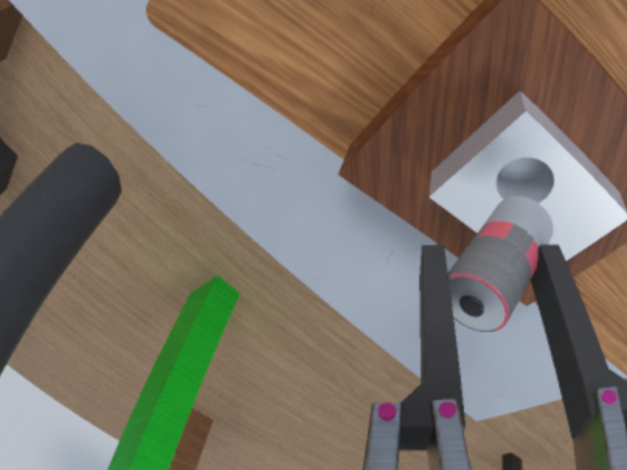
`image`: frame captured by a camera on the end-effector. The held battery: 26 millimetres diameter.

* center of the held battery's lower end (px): (523, 223)
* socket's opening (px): (525, 182)
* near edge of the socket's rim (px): (520, 157)
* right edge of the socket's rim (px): (554, 177)
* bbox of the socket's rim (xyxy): [496, 157, 554, 206]
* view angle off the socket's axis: 36 deg
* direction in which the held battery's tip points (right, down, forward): [0.55, -0.56, 0.62]
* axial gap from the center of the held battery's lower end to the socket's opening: 24.9 mm
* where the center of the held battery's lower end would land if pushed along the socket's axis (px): (518, 187)
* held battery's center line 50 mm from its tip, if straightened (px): (535, 321)
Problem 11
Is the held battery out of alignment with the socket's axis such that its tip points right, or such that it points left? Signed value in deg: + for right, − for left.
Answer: 24
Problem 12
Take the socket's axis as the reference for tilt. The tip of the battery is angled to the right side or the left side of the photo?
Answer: It is angled to the right side.
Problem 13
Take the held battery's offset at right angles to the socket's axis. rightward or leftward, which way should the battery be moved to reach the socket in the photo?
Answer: rightward
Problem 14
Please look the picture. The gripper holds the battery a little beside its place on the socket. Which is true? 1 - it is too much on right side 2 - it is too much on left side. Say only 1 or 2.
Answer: 2
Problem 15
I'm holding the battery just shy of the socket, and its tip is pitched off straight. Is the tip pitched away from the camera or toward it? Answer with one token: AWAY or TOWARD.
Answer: AWAY
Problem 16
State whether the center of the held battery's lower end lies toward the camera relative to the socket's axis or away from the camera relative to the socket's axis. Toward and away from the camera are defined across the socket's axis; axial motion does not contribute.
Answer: away
